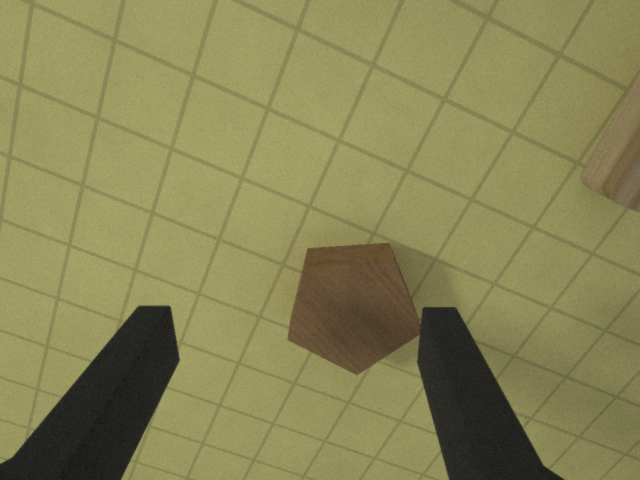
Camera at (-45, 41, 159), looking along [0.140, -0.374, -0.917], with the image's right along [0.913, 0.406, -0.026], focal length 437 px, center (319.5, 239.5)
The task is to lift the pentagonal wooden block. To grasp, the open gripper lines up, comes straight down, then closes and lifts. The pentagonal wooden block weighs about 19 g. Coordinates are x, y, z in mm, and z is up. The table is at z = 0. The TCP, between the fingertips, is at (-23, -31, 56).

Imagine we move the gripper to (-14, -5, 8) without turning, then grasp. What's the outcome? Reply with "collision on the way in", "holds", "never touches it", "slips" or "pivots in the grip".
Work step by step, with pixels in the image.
Open fingertips: (264, 213) and (452, 213)
Their height above the table: 8 mm
Way in: clear.
Between the pads: nothing. They close 5 mm to the side of it.
Answer: never touches it

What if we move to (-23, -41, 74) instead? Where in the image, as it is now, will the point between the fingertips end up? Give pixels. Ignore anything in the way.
(277, 411)

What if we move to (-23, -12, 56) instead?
(323, 282)

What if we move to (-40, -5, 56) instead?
(273, 237)

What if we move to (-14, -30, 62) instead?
(328, 357)
